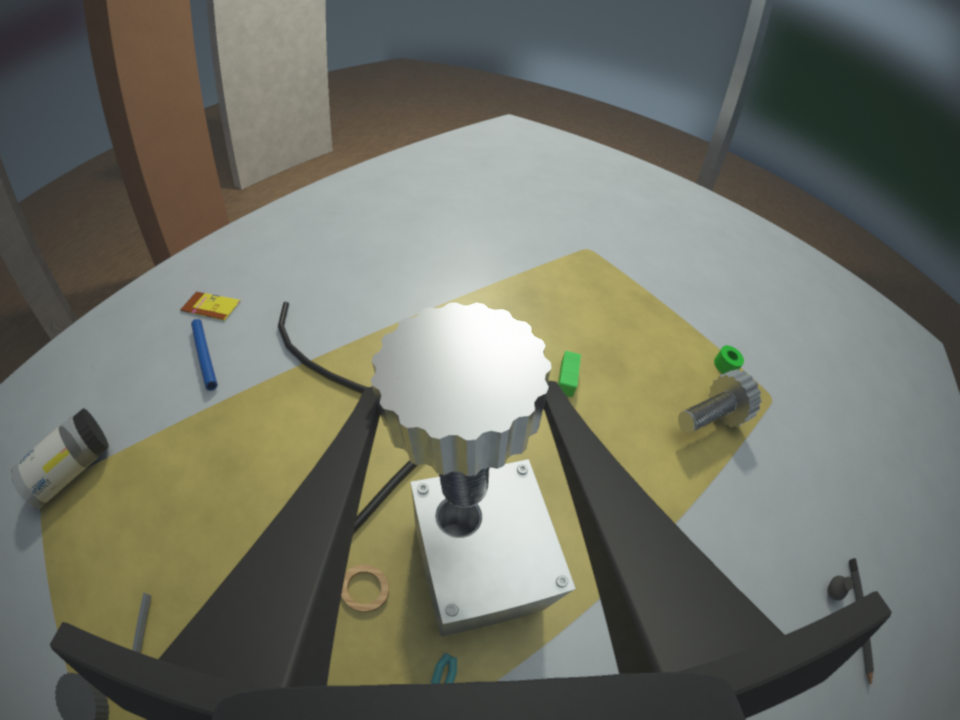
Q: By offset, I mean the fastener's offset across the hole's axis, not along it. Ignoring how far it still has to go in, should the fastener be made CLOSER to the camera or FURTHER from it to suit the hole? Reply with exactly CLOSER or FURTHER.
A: FURTHER
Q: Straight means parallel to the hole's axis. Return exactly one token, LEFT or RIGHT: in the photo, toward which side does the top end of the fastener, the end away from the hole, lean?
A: LEFT
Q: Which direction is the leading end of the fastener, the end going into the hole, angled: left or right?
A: right
